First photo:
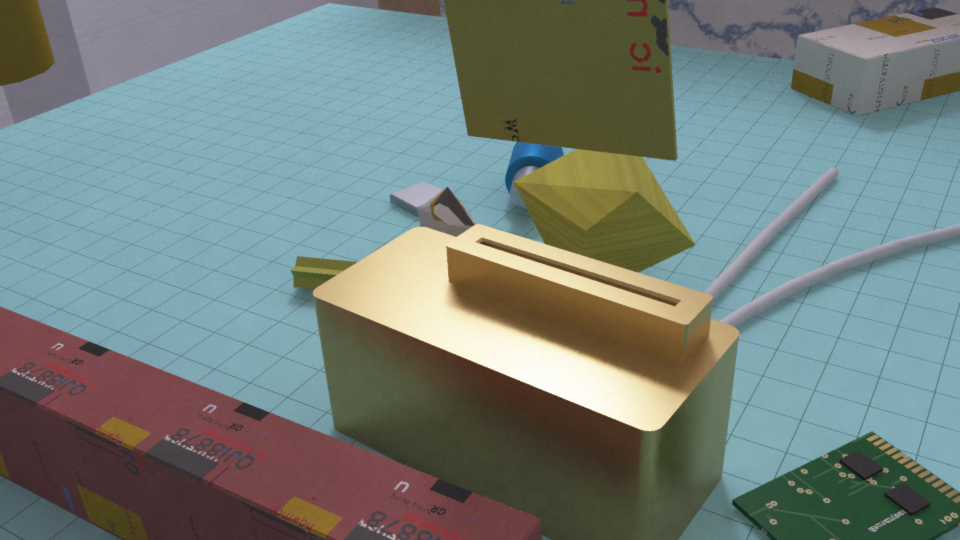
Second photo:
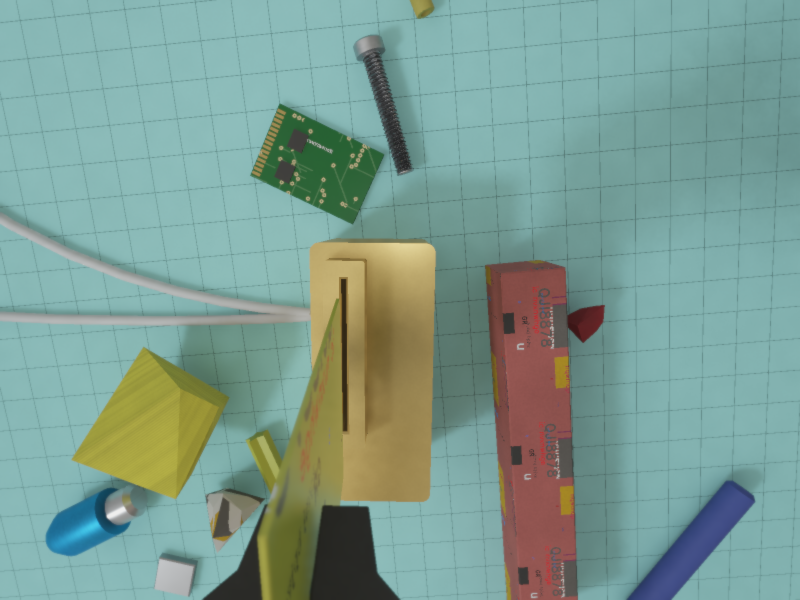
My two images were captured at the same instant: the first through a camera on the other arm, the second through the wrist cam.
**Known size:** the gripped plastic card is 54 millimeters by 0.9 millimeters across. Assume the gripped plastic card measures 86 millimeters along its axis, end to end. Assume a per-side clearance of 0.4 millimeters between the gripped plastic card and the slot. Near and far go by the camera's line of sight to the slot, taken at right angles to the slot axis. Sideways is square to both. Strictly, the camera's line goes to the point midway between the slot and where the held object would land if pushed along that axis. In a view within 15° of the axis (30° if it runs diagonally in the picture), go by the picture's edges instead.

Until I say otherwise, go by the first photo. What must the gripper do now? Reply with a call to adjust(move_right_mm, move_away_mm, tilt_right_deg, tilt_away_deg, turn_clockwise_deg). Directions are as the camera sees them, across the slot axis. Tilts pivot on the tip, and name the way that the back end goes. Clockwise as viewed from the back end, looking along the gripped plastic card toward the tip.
adjust(1.7, 2.4, 7, -1, 0)
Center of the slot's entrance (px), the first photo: (571, 269)
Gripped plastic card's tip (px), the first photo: (564, 147)
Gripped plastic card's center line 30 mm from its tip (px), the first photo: (547, 12)
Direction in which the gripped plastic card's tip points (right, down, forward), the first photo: [0.16, 0.86, 0.48]
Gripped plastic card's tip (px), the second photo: (340, 391)
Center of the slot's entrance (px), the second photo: (344, 357)
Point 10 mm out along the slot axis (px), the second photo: (340, 366)
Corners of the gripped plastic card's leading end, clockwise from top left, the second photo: (336, 303), (339, 303), (343, 470), (340, 470)
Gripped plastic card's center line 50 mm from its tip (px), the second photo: (318, 514)
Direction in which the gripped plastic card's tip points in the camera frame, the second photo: [-0.03, -0.27, 0.96]
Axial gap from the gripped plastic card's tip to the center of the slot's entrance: 32.9 mm
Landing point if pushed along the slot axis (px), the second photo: (352, 358)
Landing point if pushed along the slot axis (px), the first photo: (564, 274)
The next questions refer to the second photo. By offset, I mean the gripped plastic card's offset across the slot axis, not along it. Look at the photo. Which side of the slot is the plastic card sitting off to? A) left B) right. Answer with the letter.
B
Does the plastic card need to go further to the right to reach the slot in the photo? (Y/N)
N
